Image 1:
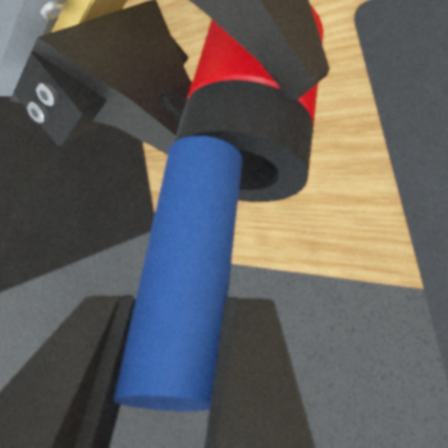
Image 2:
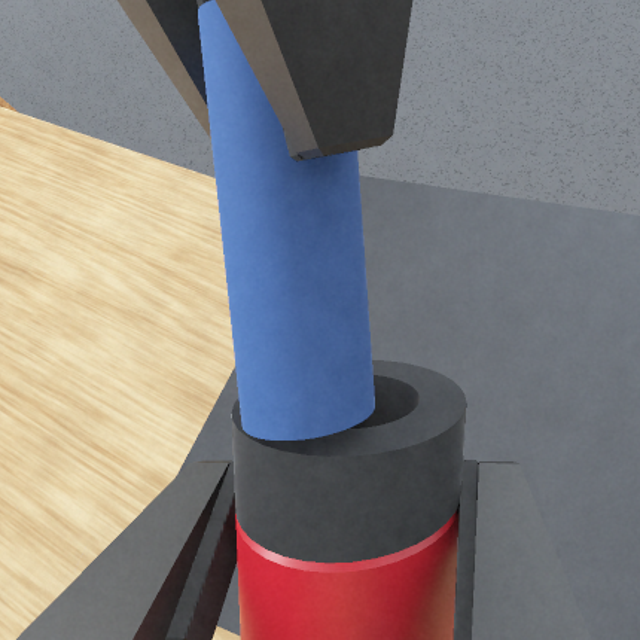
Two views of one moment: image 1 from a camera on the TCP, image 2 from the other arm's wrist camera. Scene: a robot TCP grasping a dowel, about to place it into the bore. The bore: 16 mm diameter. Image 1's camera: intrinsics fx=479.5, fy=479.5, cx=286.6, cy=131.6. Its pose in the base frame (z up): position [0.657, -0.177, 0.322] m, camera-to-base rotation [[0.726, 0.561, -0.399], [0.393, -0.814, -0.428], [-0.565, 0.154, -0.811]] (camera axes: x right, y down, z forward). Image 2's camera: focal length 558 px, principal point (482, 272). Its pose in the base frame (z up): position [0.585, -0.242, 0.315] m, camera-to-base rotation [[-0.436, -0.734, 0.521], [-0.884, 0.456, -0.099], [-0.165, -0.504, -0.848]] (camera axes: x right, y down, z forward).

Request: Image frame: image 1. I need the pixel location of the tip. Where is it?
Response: (205, 158)
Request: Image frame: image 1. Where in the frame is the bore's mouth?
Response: (239, 170)
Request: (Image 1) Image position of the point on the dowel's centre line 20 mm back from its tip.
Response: (188, 261)
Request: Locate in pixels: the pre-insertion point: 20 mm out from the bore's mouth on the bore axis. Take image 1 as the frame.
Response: (219, 269)
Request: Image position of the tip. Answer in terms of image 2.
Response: (310, 412)
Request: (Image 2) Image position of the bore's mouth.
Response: (354, 398)
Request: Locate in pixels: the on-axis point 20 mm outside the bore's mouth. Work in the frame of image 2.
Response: (355, 237)
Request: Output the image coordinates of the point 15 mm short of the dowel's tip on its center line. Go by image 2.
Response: (298, 274)
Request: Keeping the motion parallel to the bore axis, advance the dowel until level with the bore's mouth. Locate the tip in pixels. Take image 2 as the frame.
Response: (310, 430)
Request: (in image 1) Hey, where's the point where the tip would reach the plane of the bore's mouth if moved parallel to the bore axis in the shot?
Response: (207, 148)
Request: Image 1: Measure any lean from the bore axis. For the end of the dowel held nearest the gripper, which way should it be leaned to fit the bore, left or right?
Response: left
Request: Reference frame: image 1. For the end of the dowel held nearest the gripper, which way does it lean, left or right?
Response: right
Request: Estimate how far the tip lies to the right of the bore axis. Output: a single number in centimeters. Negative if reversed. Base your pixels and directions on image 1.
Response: -0.68
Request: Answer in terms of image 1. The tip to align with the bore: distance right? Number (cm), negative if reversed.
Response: 0.68
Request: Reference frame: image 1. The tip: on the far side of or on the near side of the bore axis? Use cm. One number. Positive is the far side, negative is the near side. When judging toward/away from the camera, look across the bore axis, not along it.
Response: -0.58
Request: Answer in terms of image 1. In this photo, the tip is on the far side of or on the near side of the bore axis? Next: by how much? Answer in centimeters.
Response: near side, 0.58 cm
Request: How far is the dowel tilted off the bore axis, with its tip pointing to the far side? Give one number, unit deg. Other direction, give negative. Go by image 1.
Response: 4
